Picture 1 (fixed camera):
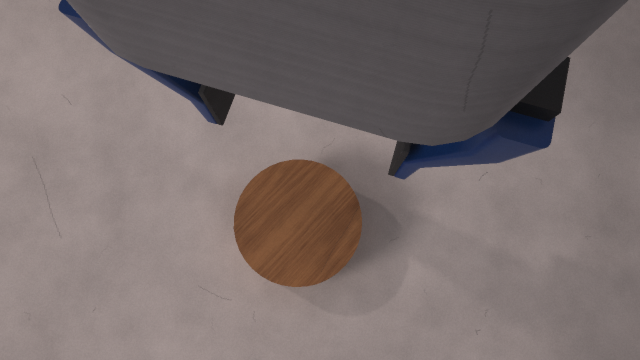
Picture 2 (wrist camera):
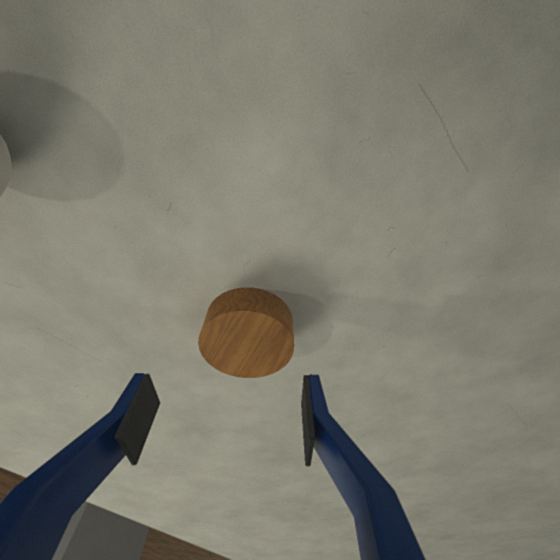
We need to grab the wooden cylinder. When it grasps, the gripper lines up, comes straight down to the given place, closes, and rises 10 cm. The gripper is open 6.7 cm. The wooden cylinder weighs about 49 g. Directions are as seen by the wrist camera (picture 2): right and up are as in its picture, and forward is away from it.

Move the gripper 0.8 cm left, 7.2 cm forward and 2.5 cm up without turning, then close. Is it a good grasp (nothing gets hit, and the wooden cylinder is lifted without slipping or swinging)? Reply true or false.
false

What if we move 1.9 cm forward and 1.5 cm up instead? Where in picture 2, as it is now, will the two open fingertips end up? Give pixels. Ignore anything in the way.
(171, 345) and (299, 346)

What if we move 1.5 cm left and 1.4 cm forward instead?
(138, 377) and (269, 378)

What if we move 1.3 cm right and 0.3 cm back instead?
(182, 391) and (332, 392)

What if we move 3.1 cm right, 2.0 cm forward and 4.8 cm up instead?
(232, 283) and (358, 284)

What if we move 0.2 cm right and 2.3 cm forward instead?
(177, 372) and (302, 373)

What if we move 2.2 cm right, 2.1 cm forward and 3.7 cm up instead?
(214, 304) and (340, 305)

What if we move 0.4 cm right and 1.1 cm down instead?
(165, 412) and (311, 413)
